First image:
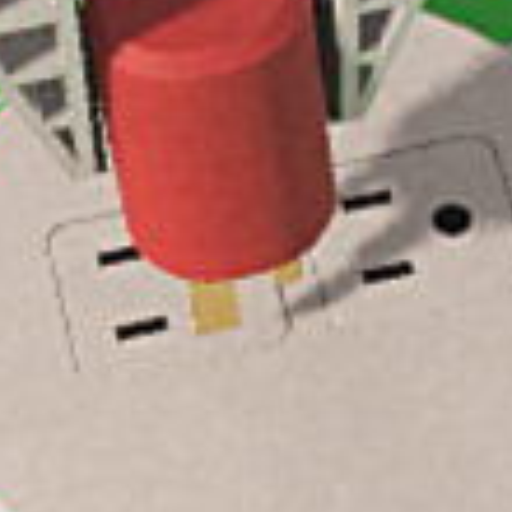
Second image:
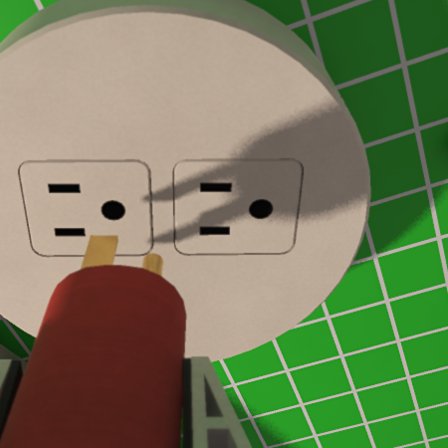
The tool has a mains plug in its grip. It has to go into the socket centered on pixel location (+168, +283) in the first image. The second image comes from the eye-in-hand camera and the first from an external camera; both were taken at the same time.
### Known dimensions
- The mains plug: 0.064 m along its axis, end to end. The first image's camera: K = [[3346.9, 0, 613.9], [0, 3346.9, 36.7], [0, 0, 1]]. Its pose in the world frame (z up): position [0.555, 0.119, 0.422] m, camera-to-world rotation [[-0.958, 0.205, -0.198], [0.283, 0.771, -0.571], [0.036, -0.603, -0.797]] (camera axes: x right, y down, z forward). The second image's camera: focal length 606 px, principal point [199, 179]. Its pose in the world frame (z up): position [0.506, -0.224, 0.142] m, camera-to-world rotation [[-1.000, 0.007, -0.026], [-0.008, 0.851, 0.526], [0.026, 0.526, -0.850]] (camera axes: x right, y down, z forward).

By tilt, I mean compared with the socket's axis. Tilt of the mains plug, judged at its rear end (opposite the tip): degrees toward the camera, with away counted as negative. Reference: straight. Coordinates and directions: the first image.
-3°
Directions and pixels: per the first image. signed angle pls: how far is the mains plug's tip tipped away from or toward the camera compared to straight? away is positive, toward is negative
-3°
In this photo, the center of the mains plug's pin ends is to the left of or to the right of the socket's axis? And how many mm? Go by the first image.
11 mm right
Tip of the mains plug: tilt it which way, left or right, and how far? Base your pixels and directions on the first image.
3° to the left
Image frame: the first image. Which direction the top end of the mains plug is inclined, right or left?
It is inclined to the left.
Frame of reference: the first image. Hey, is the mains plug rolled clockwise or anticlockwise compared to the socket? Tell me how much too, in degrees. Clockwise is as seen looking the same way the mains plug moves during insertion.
0 deg
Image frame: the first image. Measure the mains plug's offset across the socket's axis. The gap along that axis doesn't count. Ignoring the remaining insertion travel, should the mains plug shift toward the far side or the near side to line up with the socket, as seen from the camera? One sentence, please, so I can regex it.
It should shift toward the far side.
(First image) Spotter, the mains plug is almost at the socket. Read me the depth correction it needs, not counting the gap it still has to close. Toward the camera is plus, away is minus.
-7 mm
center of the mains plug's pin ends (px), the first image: [245, 283]
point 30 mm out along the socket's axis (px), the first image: [152, 161]
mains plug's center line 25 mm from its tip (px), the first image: [226, 174]
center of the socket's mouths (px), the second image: [88, 210]
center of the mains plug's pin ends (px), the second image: [128, 259]
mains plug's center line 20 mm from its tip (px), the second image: [117, 318]
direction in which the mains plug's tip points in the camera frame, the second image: [0.01, -0.48, 0.88]
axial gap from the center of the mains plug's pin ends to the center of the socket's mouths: 8 mm
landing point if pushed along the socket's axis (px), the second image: [130, 237]
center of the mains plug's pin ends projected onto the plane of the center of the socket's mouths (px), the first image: [248, 316]
